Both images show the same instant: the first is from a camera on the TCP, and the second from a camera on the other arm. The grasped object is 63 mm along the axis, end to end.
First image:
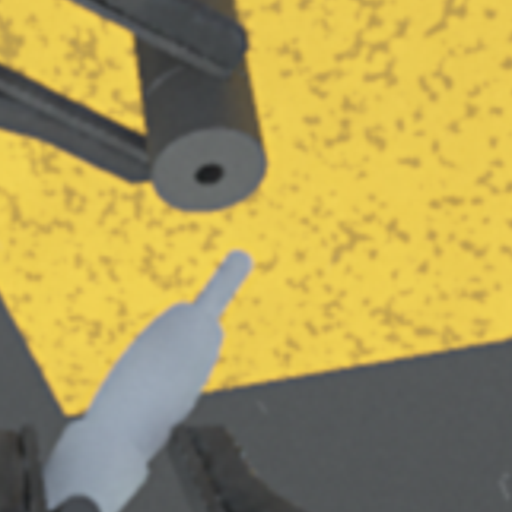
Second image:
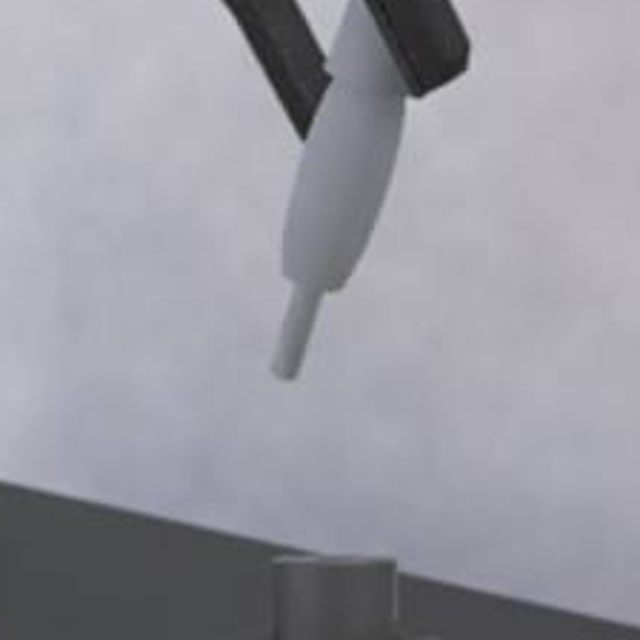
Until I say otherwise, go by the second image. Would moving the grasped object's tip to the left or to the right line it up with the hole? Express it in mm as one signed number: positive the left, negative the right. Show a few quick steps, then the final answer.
Tip at (283, 373), hole at (333, 558)
Gap along the axis ≈ 24.2 mm
Pushed straight in, it lands at (281, 559)
Its miss has a component of 51.8 px to the left
Scale that way ≈ 7.53 px/mm
Offset = 51.8 / 7.53 = 6.9 mm
Final answer: -6.9
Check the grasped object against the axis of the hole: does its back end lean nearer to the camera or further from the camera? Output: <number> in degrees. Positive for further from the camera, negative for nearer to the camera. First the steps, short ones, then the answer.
If it were straight, the grasped object would be seen about 95° from end-on
It's seen about 66° from end-on
Its back end leans 95 - 66 = 29° nearer to the camera, so its tip points further from the camera
Final answer: -29
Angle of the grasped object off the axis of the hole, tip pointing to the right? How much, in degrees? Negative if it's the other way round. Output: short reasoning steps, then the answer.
Tip at (283, 373)
30 mm back along its center line: (354, 138)
If it were straight, that would be at (284, 131)
The difference has a component of 69.5 px to the right
At about 8.37 px/mm, that's 69.5 / 8.37 = 8.3 mm
Its back end leans asin(8.3 / 30) = 16° that way, so its tip points to the left
Final answer: -16
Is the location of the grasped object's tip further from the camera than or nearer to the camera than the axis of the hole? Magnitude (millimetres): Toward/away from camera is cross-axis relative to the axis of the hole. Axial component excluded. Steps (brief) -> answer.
The second image: tip at (283, 373), hole at (333, 558)
The first image: tip at (240, 260), hole at (209, 174)
Let g be the gap along the axis, d the offset away from the second image's camera, and s the offset to the right in the second image
s ≈ -6.9 mm
In the second image it looks 24.0 mm out along the axis: 1.0 g + 0.06 d = 24.0
In the first image it looks 2.1 mm across the axis (right is positive): 0.72 d - 0.69 s = 2.1
Solving: g = 24.2 mm, d = -3.7 mm
Final answer: 3.7 mm nearer
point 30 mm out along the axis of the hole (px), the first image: (235, 331)
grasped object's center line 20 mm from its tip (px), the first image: (169, 362)
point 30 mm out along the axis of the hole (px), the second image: (336, 330)
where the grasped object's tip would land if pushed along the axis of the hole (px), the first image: (218, 134)
